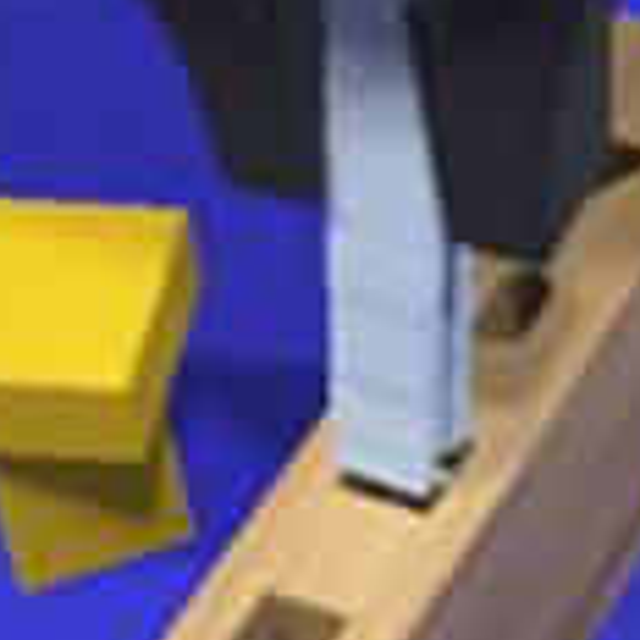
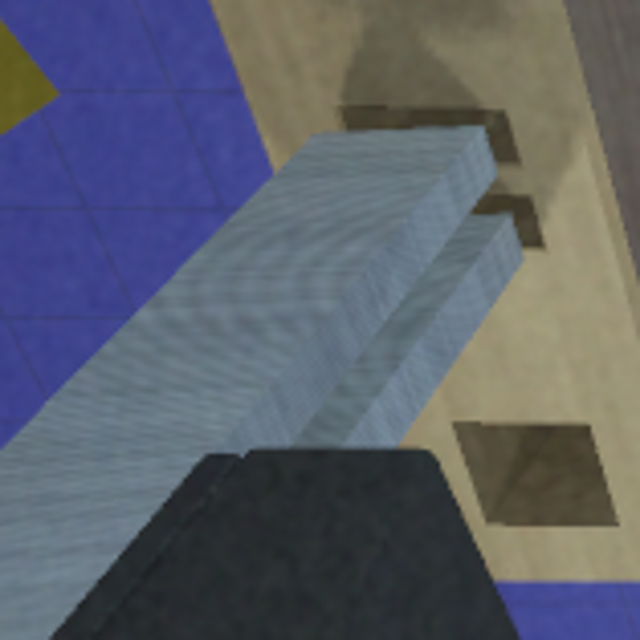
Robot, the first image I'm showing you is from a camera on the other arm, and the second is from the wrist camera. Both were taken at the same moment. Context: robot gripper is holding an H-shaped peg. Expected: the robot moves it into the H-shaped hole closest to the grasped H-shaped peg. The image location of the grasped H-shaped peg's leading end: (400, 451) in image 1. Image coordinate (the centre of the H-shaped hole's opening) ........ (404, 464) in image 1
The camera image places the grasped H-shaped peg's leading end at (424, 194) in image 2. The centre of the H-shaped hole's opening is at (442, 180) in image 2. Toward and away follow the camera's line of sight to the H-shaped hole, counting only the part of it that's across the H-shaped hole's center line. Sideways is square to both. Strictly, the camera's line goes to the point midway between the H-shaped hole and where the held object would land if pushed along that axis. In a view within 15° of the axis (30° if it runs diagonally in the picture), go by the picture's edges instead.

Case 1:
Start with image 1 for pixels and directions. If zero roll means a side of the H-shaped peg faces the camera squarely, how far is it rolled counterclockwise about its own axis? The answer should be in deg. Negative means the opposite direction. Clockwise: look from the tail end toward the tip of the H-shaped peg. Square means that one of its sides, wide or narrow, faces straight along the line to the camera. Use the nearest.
-26
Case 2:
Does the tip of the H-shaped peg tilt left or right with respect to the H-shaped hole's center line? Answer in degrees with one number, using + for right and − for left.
-6
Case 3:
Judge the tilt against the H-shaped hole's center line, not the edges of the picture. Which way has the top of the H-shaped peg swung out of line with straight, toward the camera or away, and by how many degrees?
Toward the camera, 2°
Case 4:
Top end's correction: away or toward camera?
away
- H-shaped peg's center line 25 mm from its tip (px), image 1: (401, 279)
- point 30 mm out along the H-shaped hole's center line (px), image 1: (371, 253)
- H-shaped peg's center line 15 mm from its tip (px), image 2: (327, 312)
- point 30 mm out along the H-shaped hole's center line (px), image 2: (171, 453)
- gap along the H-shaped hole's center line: 2.0 mm
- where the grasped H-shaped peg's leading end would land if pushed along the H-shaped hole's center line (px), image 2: (439, 180)
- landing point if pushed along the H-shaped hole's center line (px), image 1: (402, 464)
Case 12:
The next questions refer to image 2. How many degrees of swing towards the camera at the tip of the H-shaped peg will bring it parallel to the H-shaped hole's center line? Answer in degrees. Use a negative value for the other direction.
6
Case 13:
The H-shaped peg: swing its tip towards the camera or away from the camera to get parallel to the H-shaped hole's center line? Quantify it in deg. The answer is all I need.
towards, 6°
